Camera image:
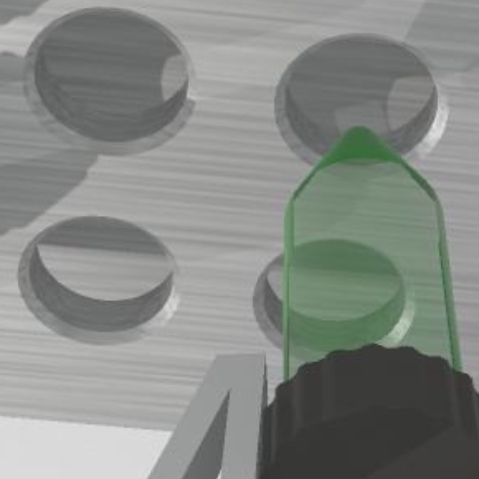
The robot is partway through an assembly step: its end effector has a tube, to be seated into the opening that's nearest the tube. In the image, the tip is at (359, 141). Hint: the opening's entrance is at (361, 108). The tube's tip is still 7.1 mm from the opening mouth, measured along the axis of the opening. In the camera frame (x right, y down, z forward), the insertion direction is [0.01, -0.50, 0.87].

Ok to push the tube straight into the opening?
Yes. It's lined up and straight, so slide it straight in.
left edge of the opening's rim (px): (284, 108)
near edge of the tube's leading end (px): (359, 126)
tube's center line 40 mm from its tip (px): (375, 413)
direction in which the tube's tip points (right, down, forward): [-0.03, -0.51, 0.86]
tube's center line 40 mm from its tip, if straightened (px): (358, 409)
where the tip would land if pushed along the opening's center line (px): (359, 104)
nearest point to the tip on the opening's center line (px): (361, 145)
